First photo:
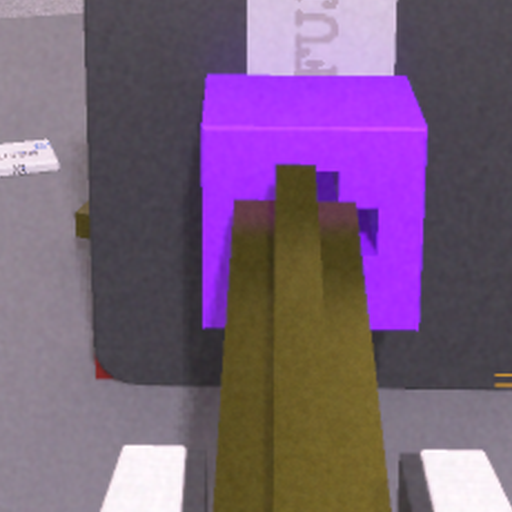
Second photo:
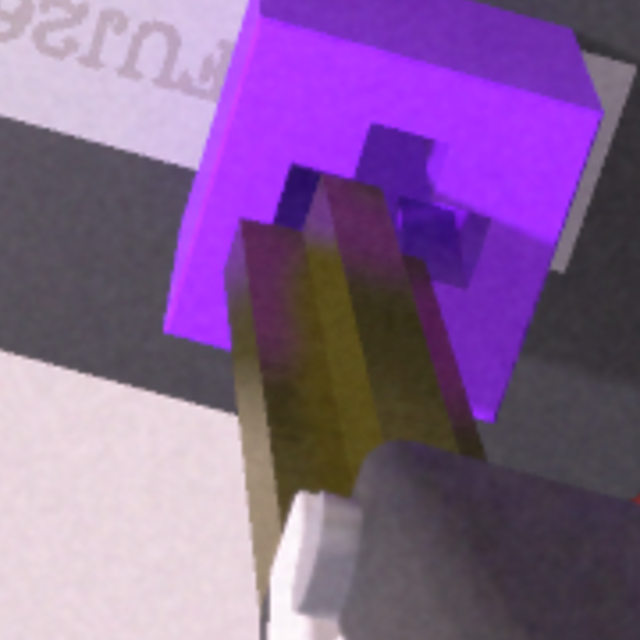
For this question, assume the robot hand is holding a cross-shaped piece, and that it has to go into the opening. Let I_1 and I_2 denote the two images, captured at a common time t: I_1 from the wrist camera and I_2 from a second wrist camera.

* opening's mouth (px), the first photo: (312, 231)
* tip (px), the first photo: (294, 217)
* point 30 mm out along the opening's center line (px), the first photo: (326, 344)
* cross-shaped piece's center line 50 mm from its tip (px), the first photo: (300, 488)
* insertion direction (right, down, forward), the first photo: [0.03, -0.24, 0.97]
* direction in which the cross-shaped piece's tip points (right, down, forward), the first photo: [0.06, -0.35, 0.93]
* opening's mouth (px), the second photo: (380, 226)
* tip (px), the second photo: (323, 265)
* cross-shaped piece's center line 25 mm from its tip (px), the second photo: (358, 432)
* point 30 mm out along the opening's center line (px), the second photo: (392, 399)
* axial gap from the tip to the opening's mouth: 5 mm
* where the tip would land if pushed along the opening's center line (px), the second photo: (323, 241)
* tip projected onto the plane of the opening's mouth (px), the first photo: (293, 203)
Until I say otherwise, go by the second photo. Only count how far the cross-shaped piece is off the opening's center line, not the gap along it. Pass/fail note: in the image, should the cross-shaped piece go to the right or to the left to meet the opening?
To the right
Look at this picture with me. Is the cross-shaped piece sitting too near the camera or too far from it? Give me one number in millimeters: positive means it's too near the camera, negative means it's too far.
-1 mm
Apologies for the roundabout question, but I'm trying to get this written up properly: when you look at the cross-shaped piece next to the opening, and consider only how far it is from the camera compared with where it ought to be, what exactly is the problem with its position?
It's too far from the camera
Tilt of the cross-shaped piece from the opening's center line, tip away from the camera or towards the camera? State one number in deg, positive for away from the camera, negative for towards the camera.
-3.5
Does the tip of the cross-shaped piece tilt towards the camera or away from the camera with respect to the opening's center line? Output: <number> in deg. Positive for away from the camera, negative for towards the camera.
-3.5
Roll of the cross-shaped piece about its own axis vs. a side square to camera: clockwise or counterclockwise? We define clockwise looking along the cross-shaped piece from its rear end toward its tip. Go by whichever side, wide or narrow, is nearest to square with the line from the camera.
clockwise
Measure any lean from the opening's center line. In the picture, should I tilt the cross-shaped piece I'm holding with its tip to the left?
No
